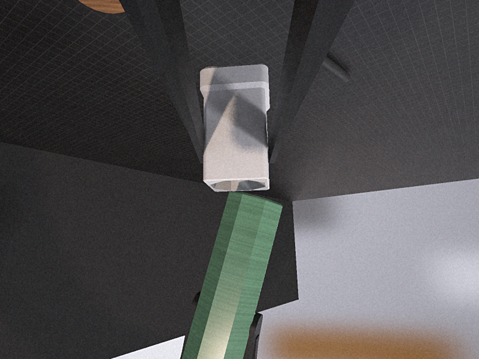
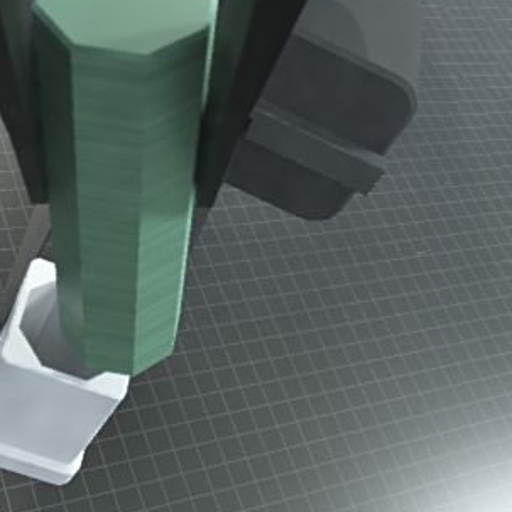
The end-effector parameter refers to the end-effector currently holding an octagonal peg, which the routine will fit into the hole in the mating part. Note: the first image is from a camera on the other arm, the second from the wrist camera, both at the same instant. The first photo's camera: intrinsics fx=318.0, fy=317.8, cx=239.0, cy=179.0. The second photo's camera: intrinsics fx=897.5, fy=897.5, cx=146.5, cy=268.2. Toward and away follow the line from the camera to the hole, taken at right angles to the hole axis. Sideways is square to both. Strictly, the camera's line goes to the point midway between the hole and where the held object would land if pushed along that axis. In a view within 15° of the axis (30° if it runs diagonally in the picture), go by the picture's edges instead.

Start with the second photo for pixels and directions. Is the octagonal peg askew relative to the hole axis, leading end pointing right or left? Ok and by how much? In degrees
16 degrees right
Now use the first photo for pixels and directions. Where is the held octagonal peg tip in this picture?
[256, 198]
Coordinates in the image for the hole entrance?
[238, 185]
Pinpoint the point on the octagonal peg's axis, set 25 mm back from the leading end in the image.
[239, 262]
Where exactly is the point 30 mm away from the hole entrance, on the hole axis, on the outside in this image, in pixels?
[239, 264]
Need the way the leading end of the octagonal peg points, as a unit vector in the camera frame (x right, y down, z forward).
[0.27, -0.95, 0.13]
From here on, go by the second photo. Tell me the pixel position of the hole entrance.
[77, 325]
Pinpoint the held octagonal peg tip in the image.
[120, 325]
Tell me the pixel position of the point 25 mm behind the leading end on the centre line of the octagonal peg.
[122, 246]
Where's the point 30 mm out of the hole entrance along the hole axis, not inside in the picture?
[126, 239]
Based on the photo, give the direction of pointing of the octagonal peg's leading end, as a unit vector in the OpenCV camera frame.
[-0.03, 0.56, 0.83]
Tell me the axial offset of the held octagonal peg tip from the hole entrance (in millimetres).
5
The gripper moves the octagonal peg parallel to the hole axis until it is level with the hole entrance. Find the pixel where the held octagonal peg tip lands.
[112, 338]
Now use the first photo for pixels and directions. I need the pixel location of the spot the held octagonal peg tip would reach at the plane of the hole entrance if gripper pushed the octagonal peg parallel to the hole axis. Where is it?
[256, 185]
